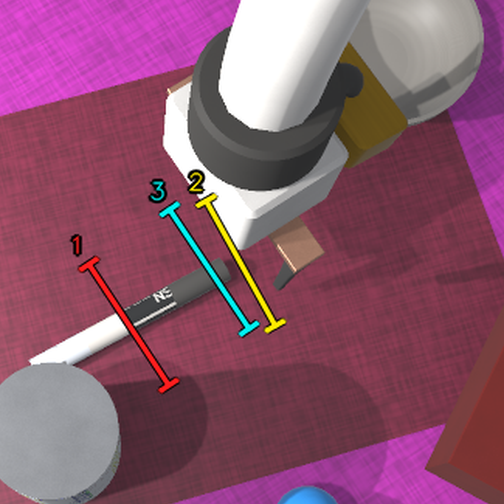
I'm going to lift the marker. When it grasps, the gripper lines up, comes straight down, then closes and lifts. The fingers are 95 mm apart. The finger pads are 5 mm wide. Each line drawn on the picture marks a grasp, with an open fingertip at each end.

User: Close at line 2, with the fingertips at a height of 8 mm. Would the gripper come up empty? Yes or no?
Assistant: Yes
